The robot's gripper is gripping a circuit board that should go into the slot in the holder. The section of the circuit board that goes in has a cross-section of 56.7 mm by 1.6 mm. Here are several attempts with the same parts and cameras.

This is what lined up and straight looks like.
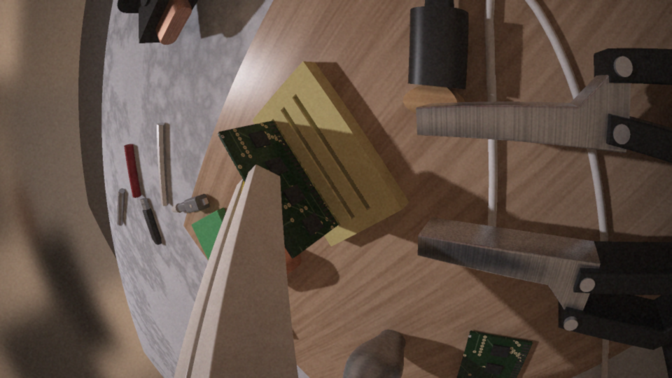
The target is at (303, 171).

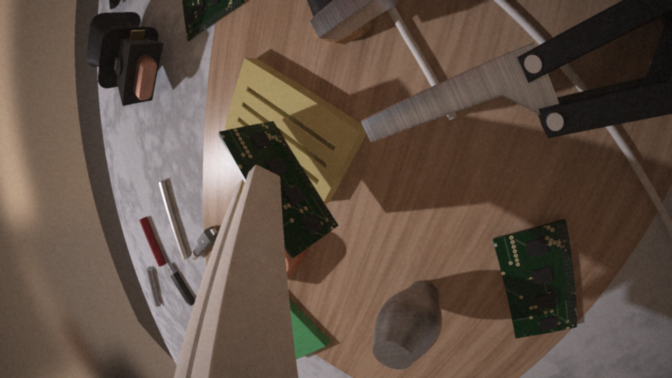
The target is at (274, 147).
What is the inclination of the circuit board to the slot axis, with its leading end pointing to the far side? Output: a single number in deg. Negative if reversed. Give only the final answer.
-1.3
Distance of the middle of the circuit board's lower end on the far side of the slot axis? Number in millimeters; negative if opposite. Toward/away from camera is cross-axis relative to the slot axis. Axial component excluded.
-15.5
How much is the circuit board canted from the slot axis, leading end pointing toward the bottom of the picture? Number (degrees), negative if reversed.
1.7
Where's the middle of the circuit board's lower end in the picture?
(304, 172)
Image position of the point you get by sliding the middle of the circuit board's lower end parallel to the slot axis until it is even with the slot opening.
(309, 170)
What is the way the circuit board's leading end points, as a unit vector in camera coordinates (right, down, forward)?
[0.53, -0.29, 0.79]

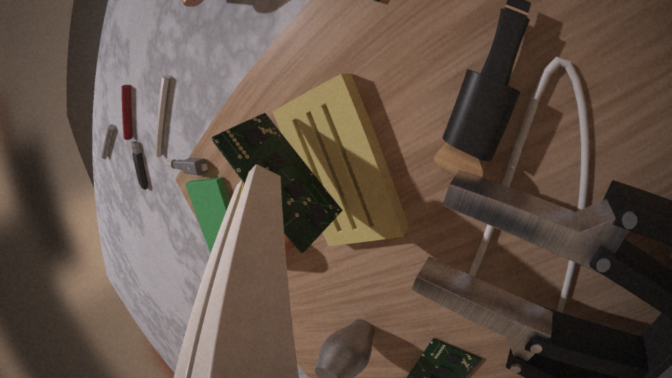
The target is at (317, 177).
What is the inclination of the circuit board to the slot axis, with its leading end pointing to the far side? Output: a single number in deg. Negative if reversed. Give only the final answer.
-2.6
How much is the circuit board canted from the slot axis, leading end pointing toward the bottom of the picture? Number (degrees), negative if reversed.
-7.0
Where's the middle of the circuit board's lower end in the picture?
(302, 161)
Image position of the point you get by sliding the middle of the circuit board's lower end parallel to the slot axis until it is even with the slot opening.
(310, 158)
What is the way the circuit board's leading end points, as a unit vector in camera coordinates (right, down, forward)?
[0.49, -0.47, 0.73]

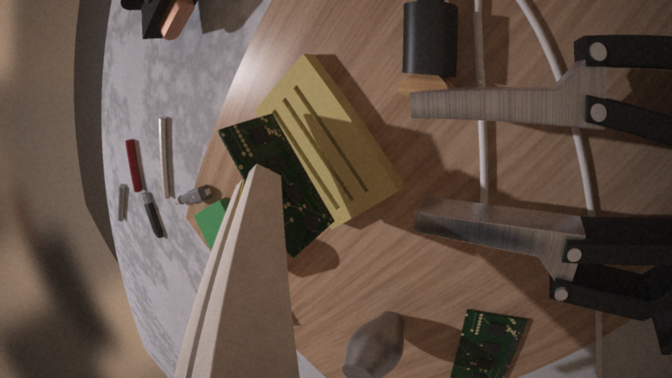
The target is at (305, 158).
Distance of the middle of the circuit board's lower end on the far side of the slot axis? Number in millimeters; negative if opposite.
-2.6
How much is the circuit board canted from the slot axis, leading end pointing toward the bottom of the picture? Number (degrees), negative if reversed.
-3.4
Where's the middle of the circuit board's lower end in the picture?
(302, 167)
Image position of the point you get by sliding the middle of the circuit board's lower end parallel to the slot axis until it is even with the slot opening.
(311, 163)
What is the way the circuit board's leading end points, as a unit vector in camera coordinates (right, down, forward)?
[0.50, -0.37, 0.78]

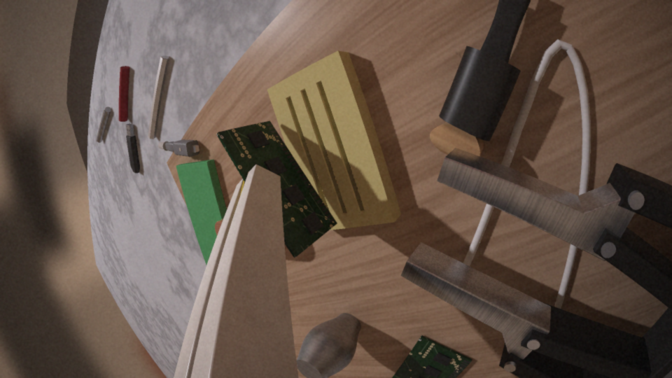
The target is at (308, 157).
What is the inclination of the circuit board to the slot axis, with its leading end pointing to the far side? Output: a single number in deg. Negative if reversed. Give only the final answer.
2.3
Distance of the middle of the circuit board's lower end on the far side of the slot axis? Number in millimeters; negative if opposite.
4.4
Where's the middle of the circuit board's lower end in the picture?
(301, 171)
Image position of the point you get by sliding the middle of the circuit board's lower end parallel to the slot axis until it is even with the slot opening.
(305, 170)
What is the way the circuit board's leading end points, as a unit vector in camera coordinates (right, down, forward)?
[0.49, -0.31, 0.82]

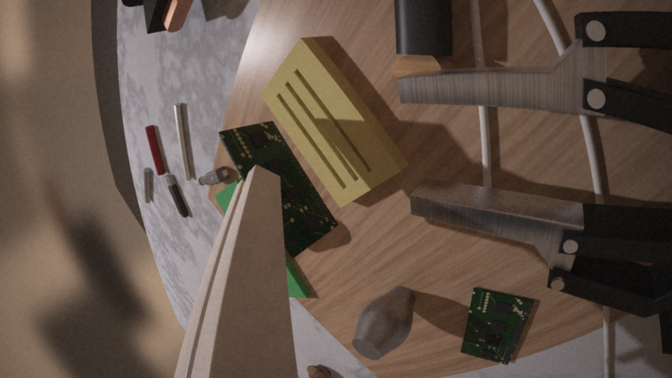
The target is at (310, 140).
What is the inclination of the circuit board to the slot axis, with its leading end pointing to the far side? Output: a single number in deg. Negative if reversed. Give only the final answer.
7.5
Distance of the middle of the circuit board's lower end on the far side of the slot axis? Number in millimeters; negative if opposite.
-0.6
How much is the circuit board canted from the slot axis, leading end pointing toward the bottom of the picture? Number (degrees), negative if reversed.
5.7
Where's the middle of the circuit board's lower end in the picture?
(303, 171)
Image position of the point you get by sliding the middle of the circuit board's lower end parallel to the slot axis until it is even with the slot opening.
(322, 160)
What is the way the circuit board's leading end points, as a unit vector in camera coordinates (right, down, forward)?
[0.53, -0.30, 0.80]

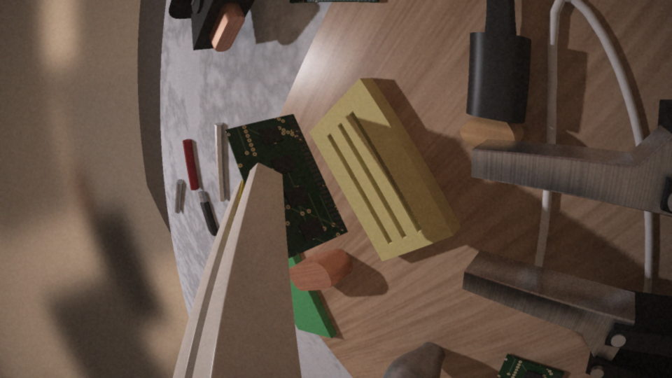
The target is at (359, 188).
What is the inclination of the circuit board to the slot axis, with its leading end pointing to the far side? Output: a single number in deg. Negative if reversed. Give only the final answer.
-12.2
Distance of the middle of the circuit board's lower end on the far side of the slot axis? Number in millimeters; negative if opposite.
1.5
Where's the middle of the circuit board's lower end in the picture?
(318, 170)
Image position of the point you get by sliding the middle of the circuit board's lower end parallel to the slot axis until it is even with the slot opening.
(345, 160)
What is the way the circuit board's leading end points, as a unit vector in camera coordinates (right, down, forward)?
[0.82, -0.30, 0.49]

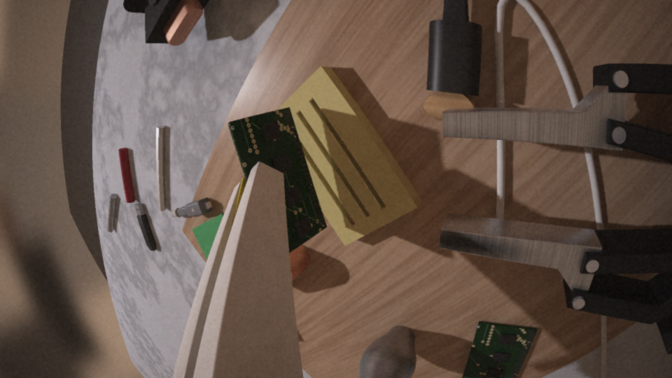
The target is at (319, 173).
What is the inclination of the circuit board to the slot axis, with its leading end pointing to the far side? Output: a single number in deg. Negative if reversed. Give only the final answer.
-10.6
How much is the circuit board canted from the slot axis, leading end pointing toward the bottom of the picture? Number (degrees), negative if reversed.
-0.8
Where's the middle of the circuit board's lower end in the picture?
(307, 168)
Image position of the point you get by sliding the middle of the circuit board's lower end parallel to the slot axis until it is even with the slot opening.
(316, 165)
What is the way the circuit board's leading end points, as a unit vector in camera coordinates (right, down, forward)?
[0.60, -0.35, 0.72]
